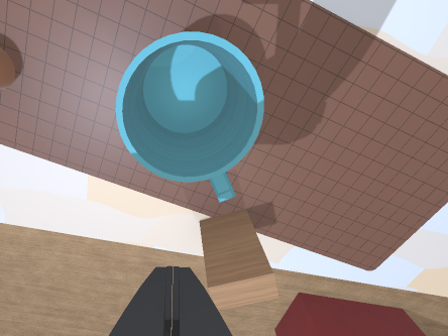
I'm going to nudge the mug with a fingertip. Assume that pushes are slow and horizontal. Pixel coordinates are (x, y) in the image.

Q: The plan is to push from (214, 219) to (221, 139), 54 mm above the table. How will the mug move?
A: It slides, and turns counterclockwise by about 20° (seen from above).
